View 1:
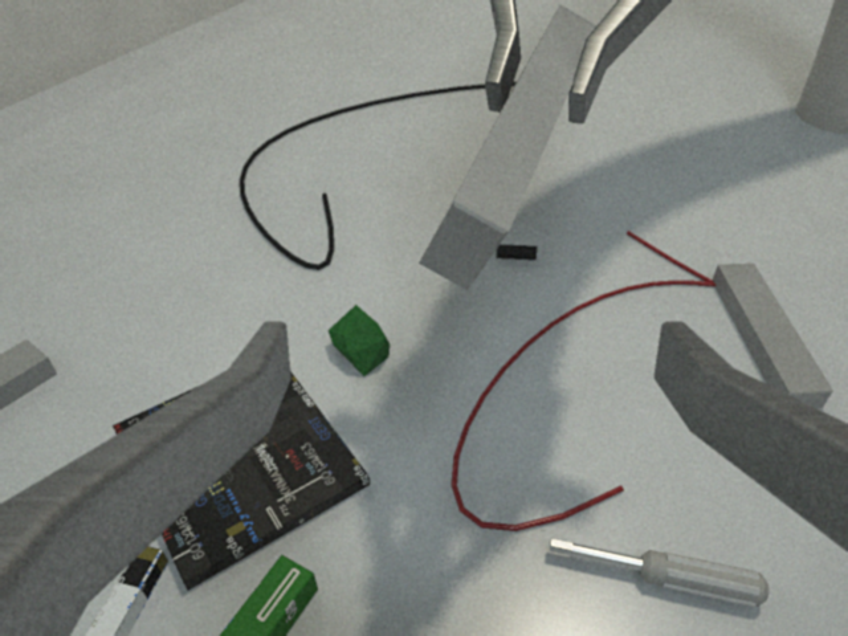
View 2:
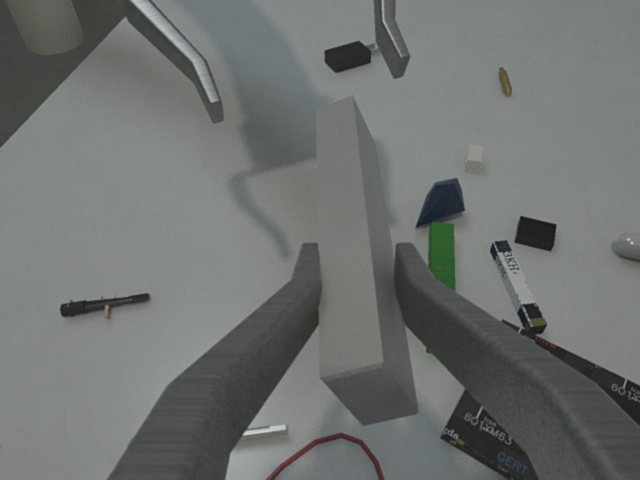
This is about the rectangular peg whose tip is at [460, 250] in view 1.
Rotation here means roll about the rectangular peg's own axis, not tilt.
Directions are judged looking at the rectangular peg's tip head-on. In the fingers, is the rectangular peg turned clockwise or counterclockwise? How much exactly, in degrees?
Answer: Clockwise, 25 deg

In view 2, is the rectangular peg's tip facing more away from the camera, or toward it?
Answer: Away
